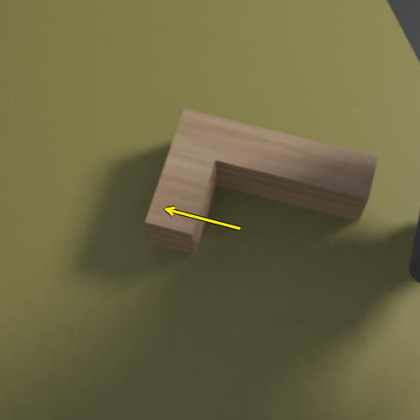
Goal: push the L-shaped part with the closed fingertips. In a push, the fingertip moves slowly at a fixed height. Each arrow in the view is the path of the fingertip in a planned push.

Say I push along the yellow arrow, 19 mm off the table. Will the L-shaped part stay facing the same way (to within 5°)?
No
